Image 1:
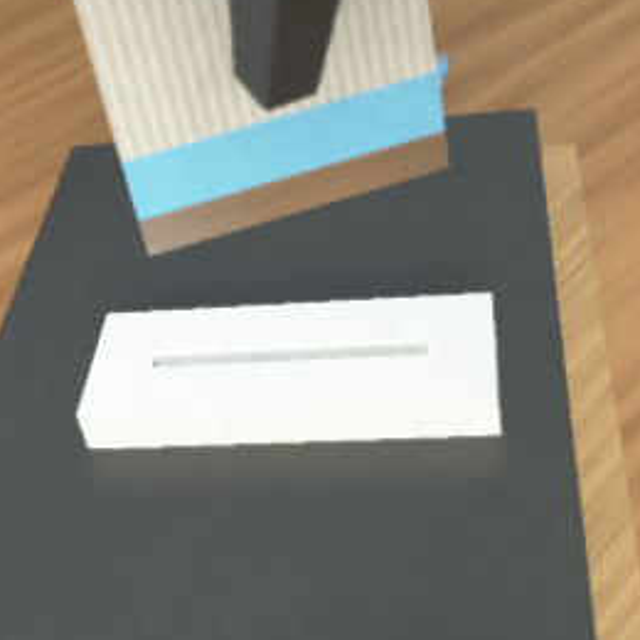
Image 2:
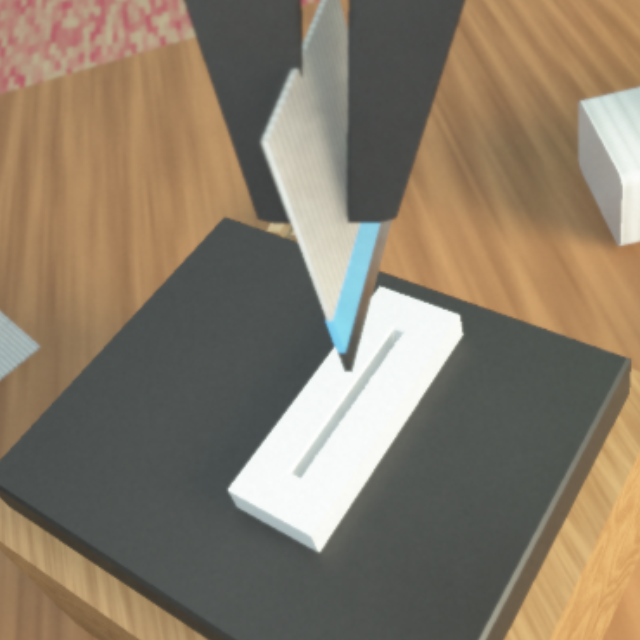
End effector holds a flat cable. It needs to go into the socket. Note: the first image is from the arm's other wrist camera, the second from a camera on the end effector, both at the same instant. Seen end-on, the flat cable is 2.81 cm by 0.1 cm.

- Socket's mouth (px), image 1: [287, 353]
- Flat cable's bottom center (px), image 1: [299, 208]
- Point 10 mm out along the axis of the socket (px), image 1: [271, 279]
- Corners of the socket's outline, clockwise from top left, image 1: [154, 353], [428, 340], [428, 352], [151, 365]
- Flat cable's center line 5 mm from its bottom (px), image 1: [290, 162]
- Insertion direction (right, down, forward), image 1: [0.18, 0.82, 0.54]
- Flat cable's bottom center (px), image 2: [371, 285]
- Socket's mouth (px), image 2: [349, 398]
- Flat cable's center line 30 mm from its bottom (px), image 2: [317, 105]
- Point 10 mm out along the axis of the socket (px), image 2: [336, 358]
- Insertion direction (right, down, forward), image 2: [0.20, 0.68, 0.71]
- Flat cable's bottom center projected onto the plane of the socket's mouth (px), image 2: [396, 384]
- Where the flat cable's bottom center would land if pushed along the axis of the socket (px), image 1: [335, 387]

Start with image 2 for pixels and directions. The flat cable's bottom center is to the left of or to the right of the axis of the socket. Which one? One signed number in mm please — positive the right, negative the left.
7

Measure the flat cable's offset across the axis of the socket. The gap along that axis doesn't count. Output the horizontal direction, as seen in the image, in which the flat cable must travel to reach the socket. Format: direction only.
left

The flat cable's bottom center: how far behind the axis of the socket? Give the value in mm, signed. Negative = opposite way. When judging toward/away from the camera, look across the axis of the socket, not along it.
0

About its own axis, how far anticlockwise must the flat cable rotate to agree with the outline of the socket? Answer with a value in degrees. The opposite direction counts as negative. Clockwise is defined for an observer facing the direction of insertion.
-20.4

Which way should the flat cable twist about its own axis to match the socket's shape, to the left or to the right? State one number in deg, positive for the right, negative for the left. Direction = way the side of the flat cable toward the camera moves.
-20.4

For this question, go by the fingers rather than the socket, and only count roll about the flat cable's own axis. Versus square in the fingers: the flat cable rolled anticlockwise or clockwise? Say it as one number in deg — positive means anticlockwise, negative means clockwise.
-14.0

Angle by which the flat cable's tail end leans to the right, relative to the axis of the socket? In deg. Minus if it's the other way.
-1.5

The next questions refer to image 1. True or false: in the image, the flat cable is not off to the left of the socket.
True

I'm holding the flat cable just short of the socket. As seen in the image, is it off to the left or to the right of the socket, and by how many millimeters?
To the right, 4 mm

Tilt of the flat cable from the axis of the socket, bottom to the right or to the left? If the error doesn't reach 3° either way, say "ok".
ok
